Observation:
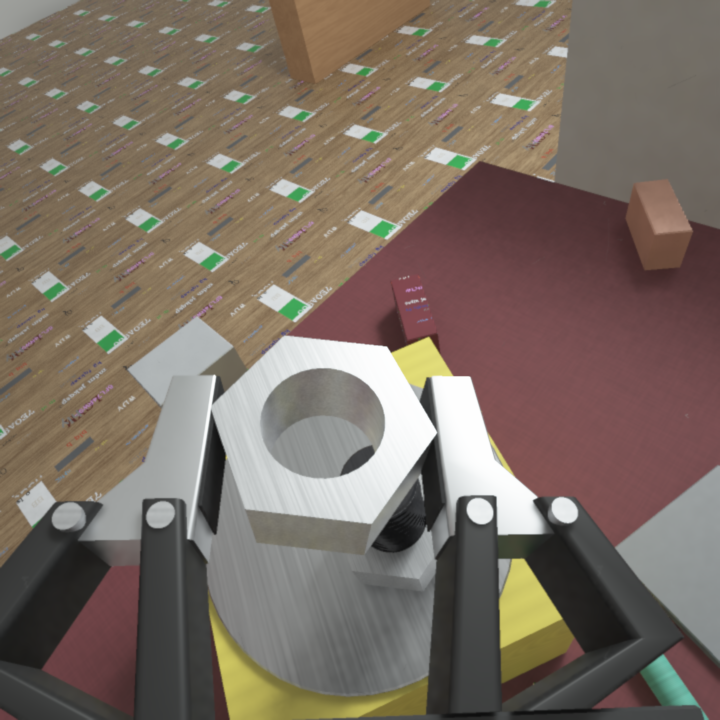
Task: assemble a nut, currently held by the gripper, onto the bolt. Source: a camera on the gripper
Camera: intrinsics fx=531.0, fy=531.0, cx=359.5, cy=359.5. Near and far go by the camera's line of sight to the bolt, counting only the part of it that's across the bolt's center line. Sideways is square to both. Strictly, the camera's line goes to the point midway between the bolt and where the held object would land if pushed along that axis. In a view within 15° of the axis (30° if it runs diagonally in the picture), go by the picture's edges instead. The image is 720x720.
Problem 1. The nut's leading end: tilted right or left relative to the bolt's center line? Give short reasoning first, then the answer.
Leading end at [323, 462]
20 mm back along its center line: [323, 420]
If it were straight, that would be at [300, 422]
The difference has a component of 21.7 px right
At about 5.16 px/mm, that's 21.7 / 5.16 = 4.2 mm
Its rear end leans asin(4.2 / 20) = 12° that way, so its leading end points left
So: Left
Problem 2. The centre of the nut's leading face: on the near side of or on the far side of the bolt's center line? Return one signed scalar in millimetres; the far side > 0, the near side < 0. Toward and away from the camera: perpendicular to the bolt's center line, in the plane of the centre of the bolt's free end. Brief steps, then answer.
Leading end at [323, 462], bolt at [377, 479]
Gap along the axis ≈ 37.1 mm
Pushed straight on, it lands at [352, 515]
Its miss has a component of 21.2 px to the near side
Scale that way ≈ 3.32 px/mm
Offset = 21.2 / 3.32 = 6.4 mm
So: -6.4
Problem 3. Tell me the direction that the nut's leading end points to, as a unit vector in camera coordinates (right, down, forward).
[-0.06, 0.57, 0.82]
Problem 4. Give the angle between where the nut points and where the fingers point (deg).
90 deg
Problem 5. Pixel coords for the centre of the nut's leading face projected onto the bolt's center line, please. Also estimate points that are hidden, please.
[355, 420]
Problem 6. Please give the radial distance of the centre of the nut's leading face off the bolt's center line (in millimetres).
12.6 mm
